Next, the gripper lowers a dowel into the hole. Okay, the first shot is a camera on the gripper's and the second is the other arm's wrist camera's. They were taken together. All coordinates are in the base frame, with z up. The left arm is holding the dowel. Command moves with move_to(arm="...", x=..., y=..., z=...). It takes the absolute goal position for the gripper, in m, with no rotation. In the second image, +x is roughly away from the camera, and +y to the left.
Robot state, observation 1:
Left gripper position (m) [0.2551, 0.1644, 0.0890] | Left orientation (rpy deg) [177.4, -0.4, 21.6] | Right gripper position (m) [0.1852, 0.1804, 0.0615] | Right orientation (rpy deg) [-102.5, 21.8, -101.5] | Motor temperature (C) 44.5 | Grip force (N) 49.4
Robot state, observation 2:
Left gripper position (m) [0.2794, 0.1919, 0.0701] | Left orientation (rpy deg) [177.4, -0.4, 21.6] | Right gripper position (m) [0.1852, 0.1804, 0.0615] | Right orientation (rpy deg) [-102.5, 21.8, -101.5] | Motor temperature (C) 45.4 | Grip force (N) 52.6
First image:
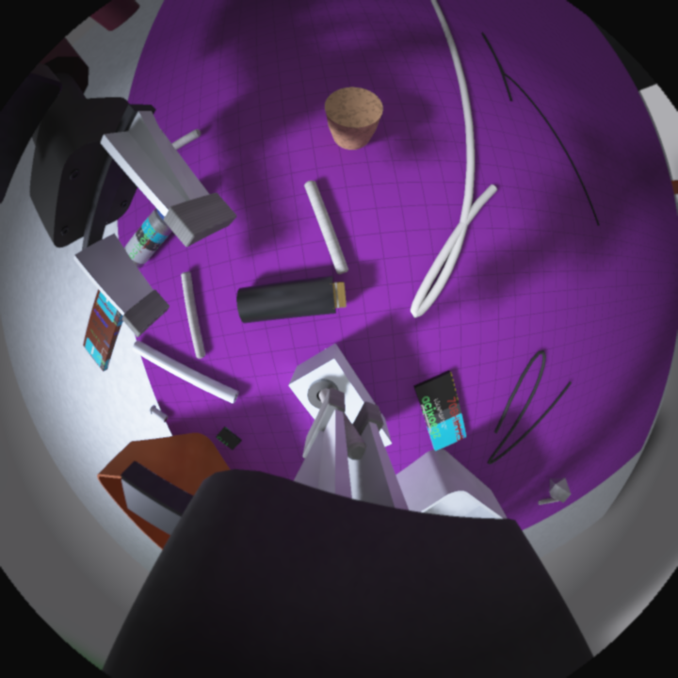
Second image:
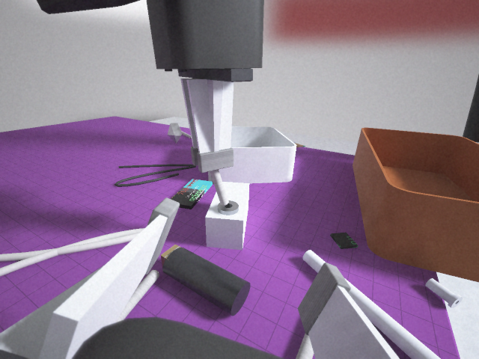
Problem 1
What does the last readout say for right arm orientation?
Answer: [-102.5, 21.8, -101.5]
